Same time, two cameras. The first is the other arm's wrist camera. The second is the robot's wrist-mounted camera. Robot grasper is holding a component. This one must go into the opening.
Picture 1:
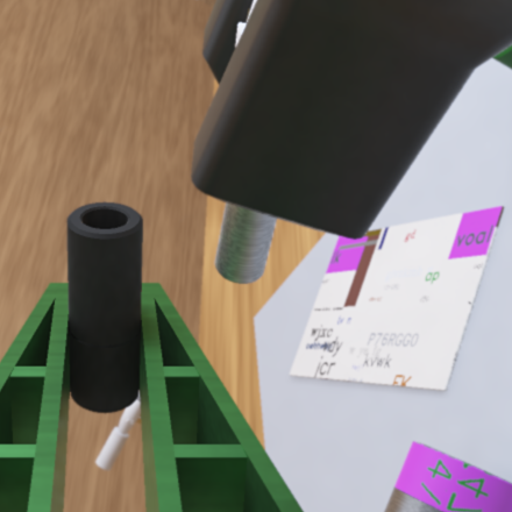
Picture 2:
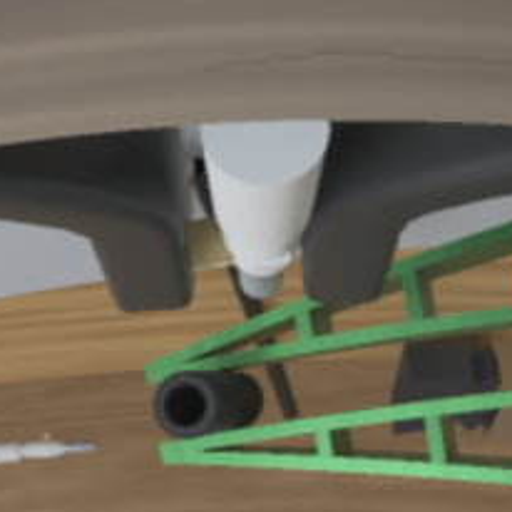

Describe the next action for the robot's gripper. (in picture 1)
Tilt the component's back end 4.2° left and 13.9° to the far side, pivoting on its tip. Shift the component 14 mm left and 11 mm to the far side. Then push it straight in.
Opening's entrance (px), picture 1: (105, 217)
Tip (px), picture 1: (239, 266)
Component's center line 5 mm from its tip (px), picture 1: (247, 229)
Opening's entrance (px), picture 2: (185, 405)
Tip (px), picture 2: (261, 278)
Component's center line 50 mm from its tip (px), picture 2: (264, 135)
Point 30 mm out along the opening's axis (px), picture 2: (84, 417)
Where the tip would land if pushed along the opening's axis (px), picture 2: (262, 279)
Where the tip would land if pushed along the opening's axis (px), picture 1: (238, 273)
